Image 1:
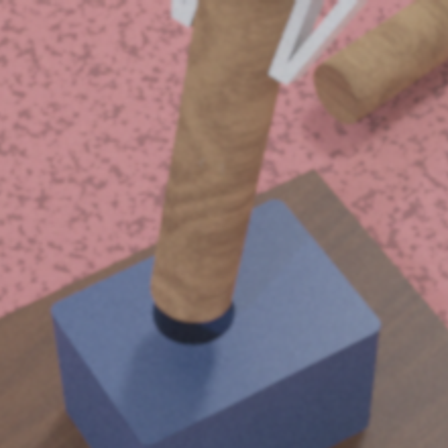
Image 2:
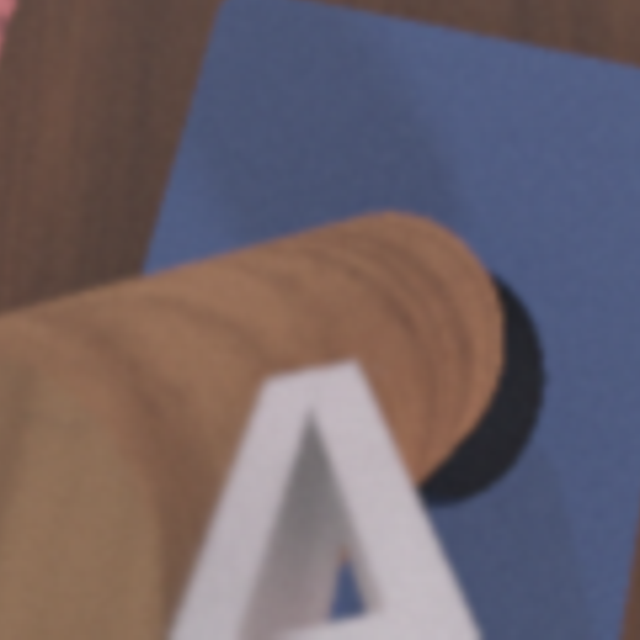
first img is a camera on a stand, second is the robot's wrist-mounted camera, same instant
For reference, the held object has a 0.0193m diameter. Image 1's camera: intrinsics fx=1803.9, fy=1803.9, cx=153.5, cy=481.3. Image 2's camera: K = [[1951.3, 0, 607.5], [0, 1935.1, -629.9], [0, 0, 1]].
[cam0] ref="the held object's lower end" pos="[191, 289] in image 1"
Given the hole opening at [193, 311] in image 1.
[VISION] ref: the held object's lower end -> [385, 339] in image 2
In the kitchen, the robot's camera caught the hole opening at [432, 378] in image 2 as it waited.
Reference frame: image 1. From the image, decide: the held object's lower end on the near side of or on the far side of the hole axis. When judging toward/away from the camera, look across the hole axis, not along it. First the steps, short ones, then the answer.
Leading end at [191, 289], hole at [193, 311]
Gap along the axis ≈ 13.4 mm
Pushed straight in, it lands at [192, 324]
Its miss has a component of 12.5 px to the near side
Scale that way ≈ 3.37 px/mm
Offset = 12.5 / 3.37 = 3.7 mm
Final answer: Near side
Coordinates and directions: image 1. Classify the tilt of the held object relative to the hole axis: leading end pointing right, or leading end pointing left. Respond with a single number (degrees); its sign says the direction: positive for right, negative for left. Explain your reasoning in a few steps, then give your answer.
Leading end at [191, 289]
50 mm back along its center line: [221, 134]
If it were straight, that would be at [186, 140]
The difference has a component of 35.9 px right
At about 4.81 px/mm, that's 35.9 / 4.81 = 7.5 mm
Its back end leans asin(7.5 / 50) = 9° that way, so its leading end points left
Final answer: -9
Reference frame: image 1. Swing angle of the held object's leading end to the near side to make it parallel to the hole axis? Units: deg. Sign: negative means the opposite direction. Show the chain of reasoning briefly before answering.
Leading end at [191, 289]
50 mm back along its center line: [221, 134]
If it were straight, that would be at [186, 140]
The difference has a component of 7.2 px to the far side
At about 3.6 px/mm, that's 7.2 / 3.6 = 2.0 mm
Its back end leans asin(2.0 / 50) = 2° that way, so its leading end points to the near side
Final answer: -2
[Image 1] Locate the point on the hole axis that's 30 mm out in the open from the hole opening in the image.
[190, 230]
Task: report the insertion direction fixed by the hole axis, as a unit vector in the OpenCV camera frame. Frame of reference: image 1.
[0.04, 0.53, 0.85]
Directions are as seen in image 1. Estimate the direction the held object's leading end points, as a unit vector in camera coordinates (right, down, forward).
[-0.11, 0.56, 0.82]
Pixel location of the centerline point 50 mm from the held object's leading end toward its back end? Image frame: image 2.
[225, 436]
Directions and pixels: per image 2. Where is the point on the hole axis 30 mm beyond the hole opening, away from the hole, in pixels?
[393, 369]
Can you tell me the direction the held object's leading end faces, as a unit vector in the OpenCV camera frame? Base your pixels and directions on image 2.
[0.08, 0.35, 0.93]
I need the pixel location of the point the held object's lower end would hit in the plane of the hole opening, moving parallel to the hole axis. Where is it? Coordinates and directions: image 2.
[403, 345]
